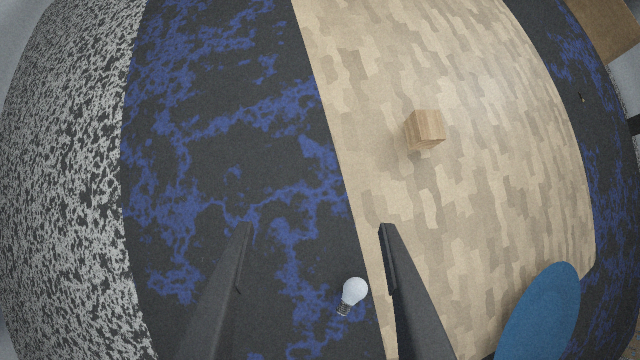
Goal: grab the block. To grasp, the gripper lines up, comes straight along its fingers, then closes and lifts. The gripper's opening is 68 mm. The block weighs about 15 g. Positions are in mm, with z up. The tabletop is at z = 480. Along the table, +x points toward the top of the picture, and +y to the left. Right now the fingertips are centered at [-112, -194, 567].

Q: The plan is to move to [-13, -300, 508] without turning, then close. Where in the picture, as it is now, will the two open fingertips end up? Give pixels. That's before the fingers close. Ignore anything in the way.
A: [397, 108] and [460, 115]

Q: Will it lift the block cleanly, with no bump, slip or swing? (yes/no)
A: yes
